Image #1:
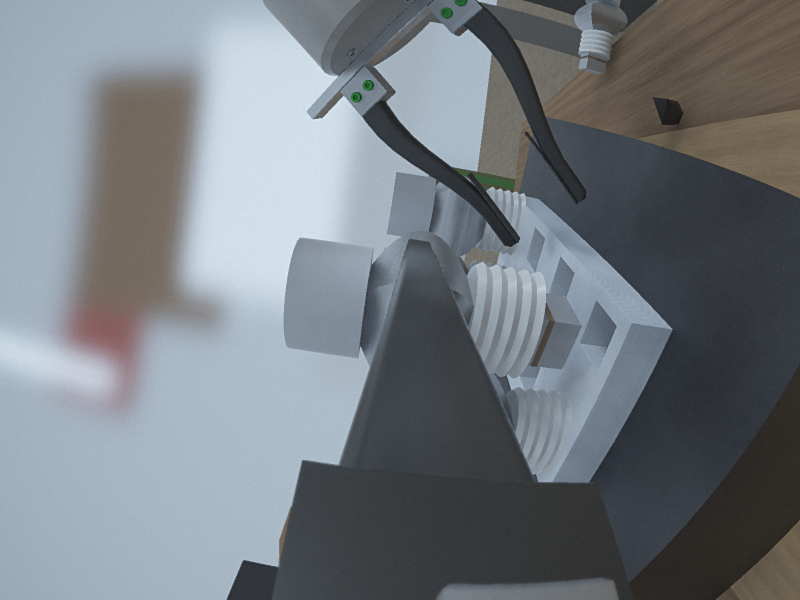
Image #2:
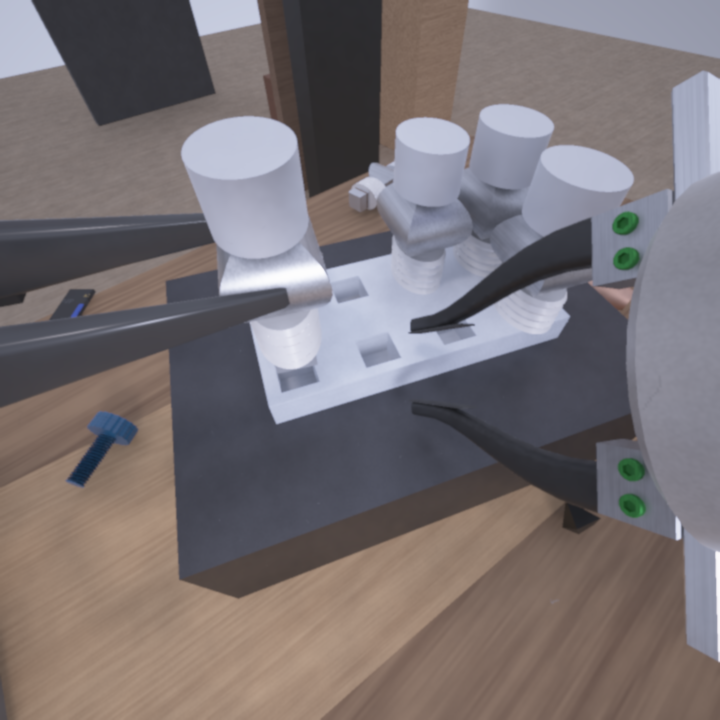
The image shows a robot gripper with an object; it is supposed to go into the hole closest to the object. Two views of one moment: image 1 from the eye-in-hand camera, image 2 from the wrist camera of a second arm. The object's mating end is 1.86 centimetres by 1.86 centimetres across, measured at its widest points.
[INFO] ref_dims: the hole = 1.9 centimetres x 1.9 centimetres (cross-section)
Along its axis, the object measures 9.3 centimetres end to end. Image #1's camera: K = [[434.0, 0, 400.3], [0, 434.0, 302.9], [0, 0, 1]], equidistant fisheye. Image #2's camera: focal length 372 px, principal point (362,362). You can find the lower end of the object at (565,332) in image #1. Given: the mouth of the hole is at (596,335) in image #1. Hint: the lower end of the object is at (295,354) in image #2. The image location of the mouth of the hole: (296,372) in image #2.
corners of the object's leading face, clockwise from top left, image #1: (566,298), (582,326), (563,367), (550,337)
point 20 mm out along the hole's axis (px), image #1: (547,328)
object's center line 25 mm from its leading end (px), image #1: (499,323)
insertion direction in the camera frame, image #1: [0.99, 0.14, 0.06]
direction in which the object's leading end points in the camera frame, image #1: [0.99, 0.14, 0.06]
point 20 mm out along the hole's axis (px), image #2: (289,346)
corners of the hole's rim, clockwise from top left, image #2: (273,363), (310,353), (319,381), (281,393)
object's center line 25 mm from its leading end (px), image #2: (285,317)
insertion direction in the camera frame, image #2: [0.02, 0.60, 0.80]
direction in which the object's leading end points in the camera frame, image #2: [0.02, 0.60, 0.80]
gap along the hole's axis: 11.9 mm
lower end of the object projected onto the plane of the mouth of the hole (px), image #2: (298,369)
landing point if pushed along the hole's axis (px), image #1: (594,336)

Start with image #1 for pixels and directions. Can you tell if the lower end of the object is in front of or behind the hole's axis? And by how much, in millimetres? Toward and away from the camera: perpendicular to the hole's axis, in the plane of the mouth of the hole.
2.1 mm behind

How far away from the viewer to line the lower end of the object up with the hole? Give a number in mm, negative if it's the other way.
-2.1

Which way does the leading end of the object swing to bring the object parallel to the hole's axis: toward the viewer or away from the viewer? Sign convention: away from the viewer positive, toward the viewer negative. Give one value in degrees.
0

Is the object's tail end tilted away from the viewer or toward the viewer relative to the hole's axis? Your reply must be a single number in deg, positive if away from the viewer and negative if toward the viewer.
0

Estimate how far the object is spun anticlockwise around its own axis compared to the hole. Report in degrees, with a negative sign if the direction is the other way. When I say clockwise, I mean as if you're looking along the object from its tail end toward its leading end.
-4
